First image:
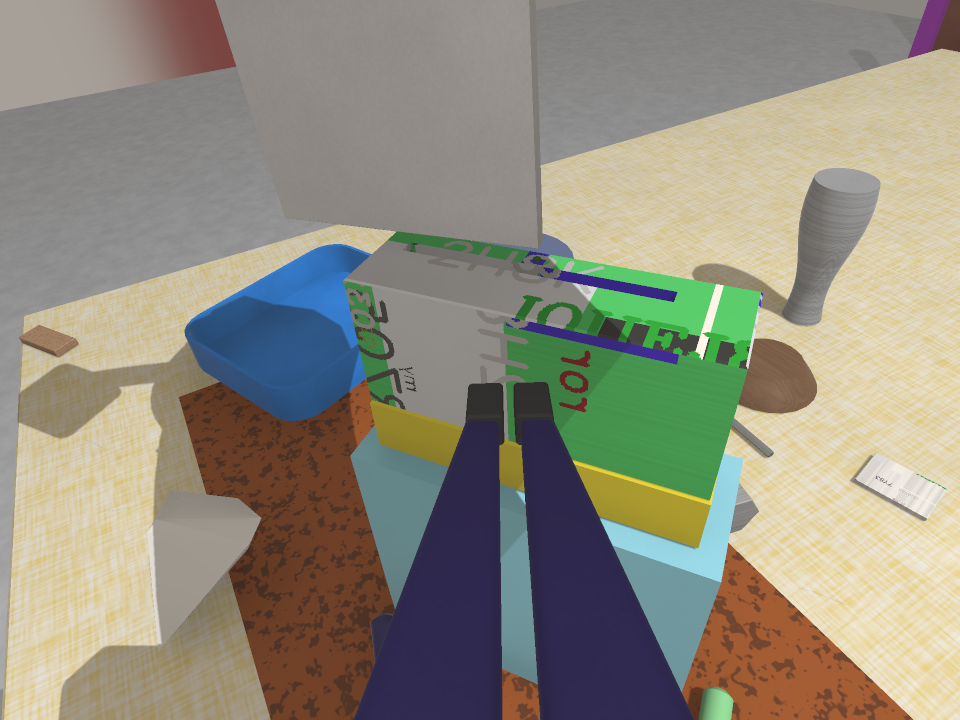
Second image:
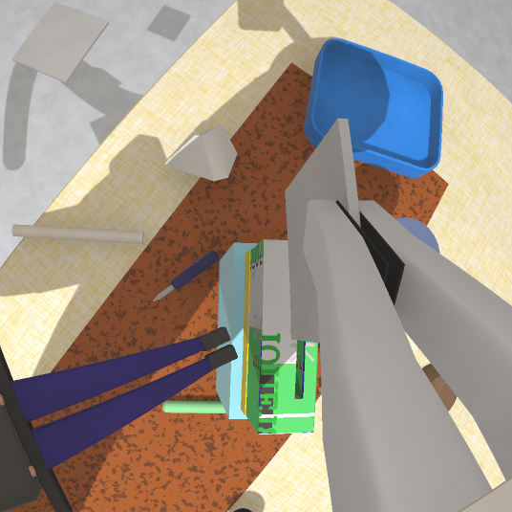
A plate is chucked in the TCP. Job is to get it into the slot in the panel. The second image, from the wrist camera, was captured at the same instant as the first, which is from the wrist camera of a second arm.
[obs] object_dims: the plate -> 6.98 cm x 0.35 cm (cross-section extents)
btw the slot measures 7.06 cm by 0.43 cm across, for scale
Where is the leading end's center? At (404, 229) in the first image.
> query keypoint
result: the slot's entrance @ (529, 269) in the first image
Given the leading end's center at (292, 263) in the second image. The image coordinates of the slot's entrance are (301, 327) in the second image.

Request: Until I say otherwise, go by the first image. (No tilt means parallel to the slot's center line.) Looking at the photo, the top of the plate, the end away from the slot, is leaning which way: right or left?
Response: left

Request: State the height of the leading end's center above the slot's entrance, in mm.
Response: 10

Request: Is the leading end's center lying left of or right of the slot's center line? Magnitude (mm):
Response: 30 mm left

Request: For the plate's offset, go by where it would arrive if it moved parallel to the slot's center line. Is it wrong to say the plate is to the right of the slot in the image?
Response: Yes

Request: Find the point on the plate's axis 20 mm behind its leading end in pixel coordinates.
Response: (389, 148)

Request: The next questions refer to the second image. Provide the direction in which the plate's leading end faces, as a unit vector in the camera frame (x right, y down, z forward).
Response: [0.00, 0.19, 0.98]

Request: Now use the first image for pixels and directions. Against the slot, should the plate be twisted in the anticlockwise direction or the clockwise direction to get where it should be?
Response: clockwise

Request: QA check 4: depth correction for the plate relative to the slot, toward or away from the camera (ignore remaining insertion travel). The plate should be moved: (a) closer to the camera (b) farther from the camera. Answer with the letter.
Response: a

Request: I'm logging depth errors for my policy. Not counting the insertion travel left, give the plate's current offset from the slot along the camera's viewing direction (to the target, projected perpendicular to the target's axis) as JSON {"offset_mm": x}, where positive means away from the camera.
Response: {"offset_mm": 7}

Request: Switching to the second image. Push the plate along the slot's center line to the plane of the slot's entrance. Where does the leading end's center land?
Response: (287, 265)

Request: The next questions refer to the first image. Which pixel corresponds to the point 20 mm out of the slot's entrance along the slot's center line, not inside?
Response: (529, 193)

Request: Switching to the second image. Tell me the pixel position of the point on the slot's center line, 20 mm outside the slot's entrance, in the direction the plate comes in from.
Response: (313, 328)

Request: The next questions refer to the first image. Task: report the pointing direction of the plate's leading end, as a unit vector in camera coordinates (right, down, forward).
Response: [0.09, 0.77, 0.64]

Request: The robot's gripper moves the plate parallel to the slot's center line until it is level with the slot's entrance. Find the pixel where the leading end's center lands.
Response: (410, 263)
